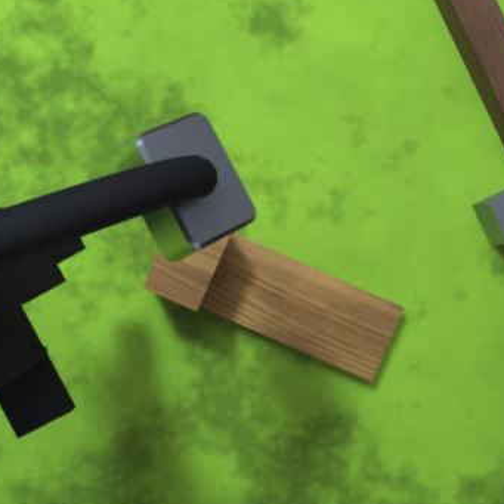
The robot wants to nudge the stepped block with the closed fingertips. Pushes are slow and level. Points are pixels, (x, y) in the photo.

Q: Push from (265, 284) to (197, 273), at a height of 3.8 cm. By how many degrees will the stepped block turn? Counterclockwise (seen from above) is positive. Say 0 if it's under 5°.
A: 0
